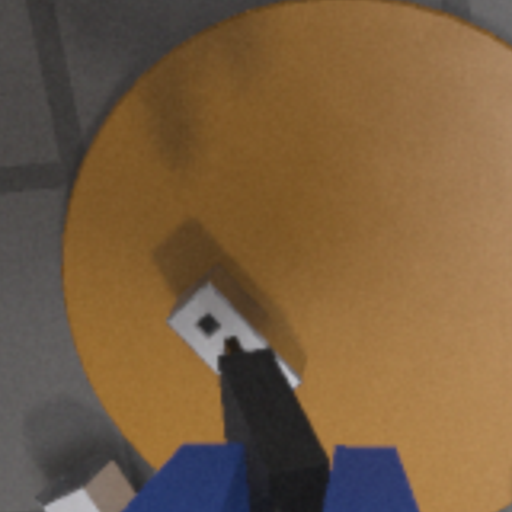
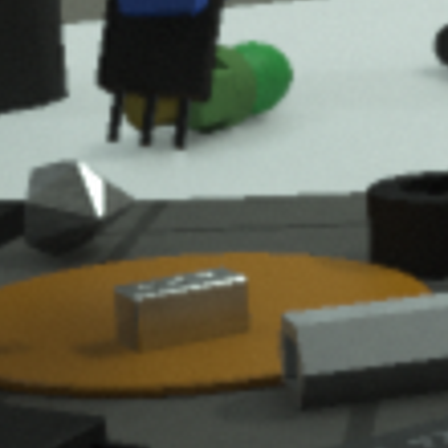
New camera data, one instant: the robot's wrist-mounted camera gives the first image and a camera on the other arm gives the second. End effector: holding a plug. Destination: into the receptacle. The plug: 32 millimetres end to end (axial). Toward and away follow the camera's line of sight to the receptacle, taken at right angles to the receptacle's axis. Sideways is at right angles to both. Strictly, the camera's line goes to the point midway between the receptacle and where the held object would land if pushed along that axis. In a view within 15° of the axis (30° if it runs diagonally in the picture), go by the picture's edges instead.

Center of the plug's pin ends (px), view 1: (233, 379)
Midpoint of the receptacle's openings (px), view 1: (234, 352)
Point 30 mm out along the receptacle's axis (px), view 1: (196, 452)
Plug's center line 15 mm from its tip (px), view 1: (263, 446)
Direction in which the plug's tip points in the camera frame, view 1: [-0.32, -0.52, 0.79]
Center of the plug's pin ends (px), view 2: (145, 145)
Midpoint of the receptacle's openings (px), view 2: (179, 281)
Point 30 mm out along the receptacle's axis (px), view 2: (164, 79)
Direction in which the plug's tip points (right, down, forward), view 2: [-0.14, 0.99, -0.01]
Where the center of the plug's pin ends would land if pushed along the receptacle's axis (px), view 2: (155, 276)
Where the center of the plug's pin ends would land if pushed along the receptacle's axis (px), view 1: (255, 320)

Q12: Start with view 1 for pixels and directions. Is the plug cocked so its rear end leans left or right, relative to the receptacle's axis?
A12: Right

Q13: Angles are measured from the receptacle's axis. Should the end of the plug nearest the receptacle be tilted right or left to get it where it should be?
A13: right

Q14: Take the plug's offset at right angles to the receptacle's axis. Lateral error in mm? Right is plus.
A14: 1.1 mm

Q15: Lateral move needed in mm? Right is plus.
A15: -1.1 mm

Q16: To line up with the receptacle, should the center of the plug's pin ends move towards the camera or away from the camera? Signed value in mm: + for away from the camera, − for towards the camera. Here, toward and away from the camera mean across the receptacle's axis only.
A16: 5.5

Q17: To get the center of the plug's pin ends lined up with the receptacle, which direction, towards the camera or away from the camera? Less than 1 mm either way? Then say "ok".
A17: Away

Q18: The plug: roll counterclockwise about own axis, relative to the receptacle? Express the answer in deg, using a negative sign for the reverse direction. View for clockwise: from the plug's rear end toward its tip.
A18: -39.2

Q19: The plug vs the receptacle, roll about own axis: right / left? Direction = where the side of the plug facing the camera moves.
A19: Right
